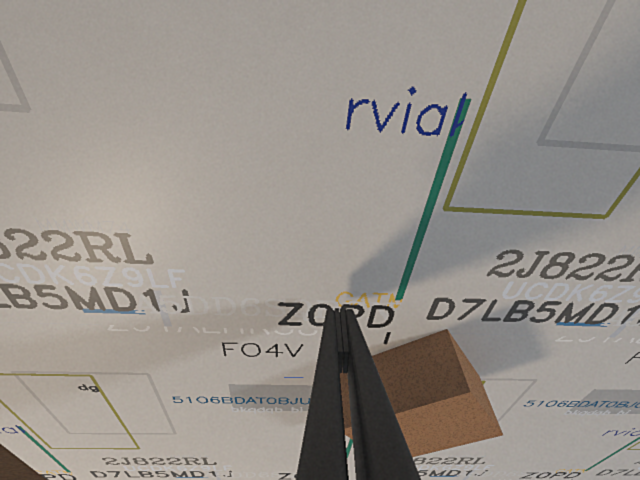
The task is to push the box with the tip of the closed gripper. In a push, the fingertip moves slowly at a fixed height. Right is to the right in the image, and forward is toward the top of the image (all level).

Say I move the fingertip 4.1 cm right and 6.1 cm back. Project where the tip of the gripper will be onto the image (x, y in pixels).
(409, 386)

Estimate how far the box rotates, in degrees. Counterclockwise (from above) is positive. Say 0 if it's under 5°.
0

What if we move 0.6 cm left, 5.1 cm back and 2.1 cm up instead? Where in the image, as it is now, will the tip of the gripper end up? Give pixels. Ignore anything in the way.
(325, 420)

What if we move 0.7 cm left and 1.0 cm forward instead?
(322, 304)

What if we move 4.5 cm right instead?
(441, 317)

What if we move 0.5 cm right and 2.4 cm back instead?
(348, 349)
